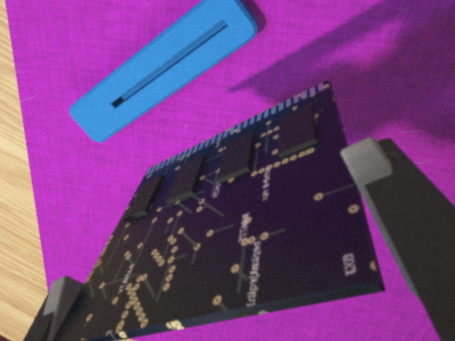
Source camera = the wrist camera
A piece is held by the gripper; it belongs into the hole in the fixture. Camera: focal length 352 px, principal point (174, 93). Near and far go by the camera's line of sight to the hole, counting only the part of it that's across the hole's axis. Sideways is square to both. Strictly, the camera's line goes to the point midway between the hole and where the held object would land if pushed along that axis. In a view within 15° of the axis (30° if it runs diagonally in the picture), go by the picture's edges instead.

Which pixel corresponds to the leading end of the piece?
(227, 132)
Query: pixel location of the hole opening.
(164, 68)
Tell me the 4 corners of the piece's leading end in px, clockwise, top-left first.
(150, 167), (324, 80), (328, 86), (153, 171)
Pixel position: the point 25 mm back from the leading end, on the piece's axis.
(208, 196)
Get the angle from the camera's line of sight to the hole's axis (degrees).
25
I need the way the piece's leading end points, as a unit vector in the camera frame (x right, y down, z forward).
[0.28, -0.43, 0.86]
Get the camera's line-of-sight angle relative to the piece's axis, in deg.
33
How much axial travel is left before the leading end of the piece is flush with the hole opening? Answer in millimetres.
39.9 mm
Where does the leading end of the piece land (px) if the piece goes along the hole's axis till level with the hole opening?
(238, 78)
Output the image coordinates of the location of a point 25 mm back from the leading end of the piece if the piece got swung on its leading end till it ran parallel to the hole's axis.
(214, 193)
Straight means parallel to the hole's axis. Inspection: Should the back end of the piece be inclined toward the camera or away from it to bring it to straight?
The back end should be inclined 3° toward the camera.
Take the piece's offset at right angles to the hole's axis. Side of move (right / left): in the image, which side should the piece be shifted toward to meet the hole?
Left
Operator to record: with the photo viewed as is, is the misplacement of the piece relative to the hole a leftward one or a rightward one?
Rightward
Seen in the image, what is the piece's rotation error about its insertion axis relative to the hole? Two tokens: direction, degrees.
clockwise 2
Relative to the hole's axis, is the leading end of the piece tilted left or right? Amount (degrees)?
2° right
